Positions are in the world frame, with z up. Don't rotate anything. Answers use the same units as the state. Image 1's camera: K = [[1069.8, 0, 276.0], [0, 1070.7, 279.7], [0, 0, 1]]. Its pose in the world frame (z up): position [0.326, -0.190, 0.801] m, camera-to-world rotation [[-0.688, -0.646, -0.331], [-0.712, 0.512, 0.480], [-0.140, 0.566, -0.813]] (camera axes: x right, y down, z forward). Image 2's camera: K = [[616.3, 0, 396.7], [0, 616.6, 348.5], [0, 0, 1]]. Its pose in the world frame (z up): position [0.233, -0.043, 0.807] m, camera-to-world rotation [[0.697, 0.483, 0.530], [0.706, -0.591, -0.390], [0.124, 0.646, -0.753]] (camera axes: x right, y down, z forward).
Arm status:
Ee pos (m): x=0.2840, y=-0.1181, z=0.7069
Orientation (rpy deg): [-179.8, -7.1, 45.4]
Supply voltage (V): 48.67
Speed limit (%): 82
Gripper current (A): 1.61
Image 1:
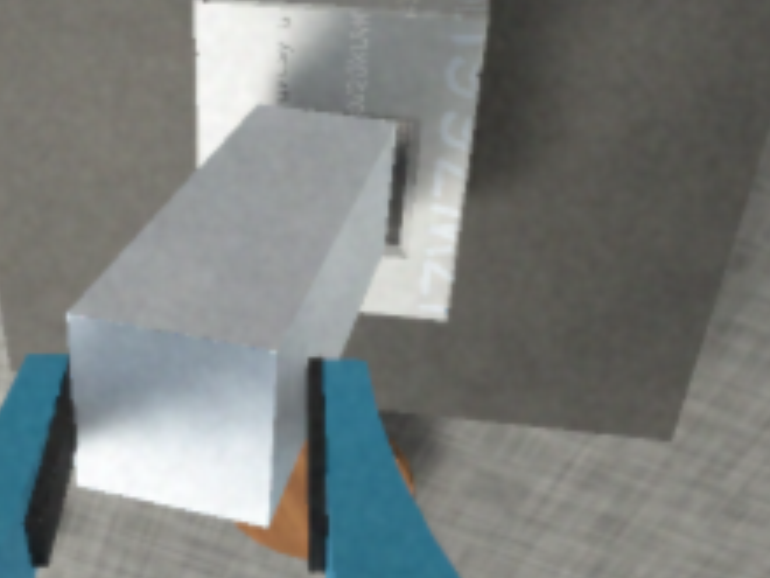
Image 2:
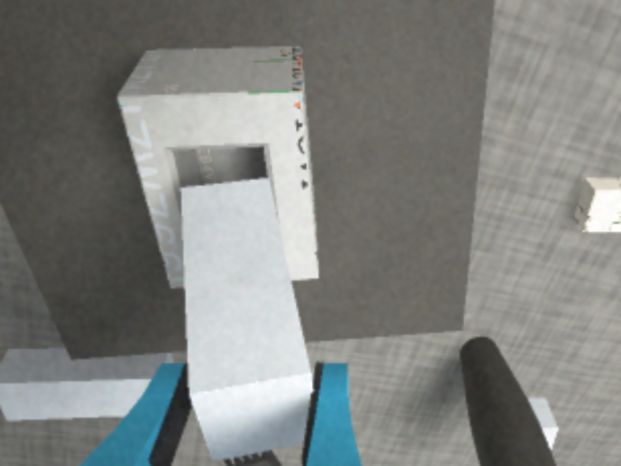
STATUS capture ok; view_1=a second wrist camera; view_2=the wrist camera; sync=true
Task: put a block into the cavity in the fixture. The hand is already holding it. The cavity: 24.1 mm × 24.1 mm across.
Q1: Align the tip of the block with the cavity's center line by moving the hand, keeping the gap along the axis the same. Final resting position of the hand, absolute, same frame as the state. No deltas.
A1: x=0.2795, y=-0.1160, z=0.7069

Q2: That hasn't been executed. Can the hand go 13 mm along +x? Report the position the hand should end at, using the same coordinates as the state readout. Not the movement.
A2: x=0.2970, y=-0.1181, z=0.7069
